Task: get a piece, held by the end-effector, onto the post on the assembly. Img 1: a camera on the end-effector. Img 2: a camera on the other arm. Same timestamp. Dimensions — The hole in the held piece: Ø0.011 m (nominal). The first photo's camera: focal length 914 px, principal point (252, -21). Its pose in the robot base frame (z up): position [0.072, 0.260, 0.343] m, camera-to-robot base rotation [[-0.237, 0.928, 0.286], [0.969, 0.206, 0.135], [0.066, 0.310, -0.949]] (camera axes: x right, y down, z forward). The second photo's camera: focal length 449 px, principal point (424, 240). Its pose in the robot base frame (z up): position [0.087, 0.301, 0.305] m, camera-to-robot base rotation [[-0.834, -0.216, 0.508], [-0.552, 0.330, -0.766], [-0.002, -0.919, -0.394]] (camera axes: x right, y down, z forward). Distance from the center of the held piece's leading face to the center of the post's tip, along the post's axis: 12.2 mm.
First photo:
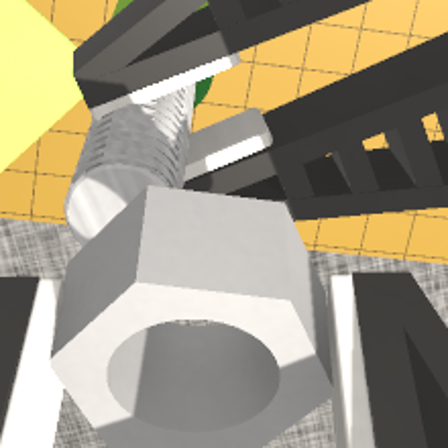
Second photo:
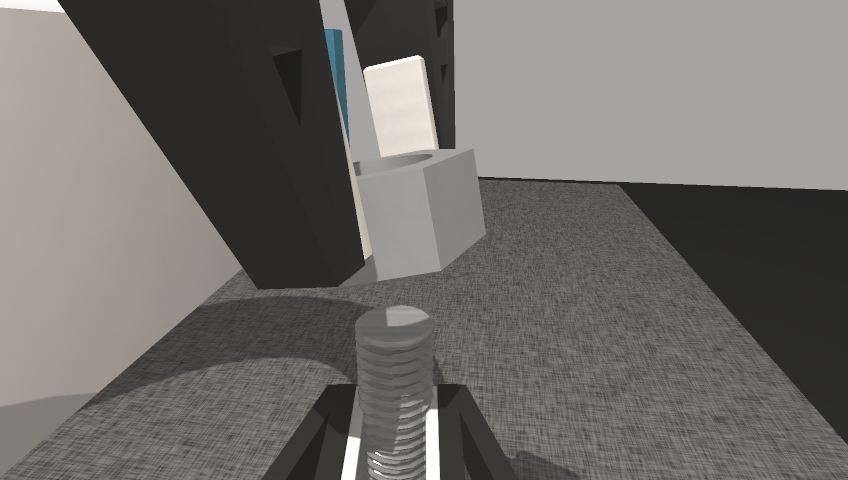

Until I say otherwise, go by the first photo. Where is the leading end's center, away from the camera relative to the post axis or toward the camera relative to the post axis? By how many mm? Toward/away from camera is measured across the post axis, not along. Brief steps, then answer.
The first photo: leading end at (198, 274), post at (120, 215)
The second photo: leading end at (391, 252), post at (394, 322)
Let g be the gap along the axis, d the offset away from the first photo's camera, and s the offset to the right in the first photo
s ≈ 6.7 mm
In the first photo it looks 2.9 mm out along the axis: 0.57 g + 0.82 d - 0.06 s = 2.9
In the second photo it looks 6.6 mm out along the axis: 0.87 g + 0.28 d - 0.41 s = 6.6
Solving: g = 12.2 mm, d = -4.4 mm
Answer: toward, 4.4 mm
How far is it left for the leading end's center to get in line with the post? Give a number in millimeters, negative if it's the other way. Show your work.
Leading end at (198, 274), post at (120, 215)
Gap along the axis ≈ 12.2 mm
Pushed straight on, it lands at (206, 182)
Its miss has a component of 79.5 px right
Scale that way ≈ 11.85 px/mm
Offset = 79.5 / 11.85 = 6.7 mm
Answer: +6.7
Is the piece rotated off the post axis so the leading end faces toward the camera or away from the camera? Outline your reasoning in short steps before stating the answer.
If it were straight, the piece would be seen about 37° from end-on
It's seen about 48° from end-on
Its tail end leans 48 - 37 = 11° away from the camera, so its leading end points toward the camera
Answer: toward
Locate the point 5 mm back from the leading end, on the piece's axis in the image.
(195, 332)
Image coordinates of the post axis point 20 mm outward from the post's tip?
(79, 393)
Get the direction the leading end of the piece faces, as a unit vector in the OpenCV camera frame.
[-0.01, -0.50, 0.87]
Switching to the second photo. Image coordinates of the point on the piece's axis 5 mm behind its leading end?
(381, 203)
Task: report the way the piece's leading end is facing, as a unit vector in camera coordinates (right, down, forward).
[0.18, 0.95, 0.27]
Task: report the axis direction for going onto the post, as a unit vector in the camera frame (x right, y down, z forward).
[0.00, 0.94, 0.33]
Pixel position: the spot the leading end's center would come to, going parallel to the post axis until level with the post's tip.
(394, 360)
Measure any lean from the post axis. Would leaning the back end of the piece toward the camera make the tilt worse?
No
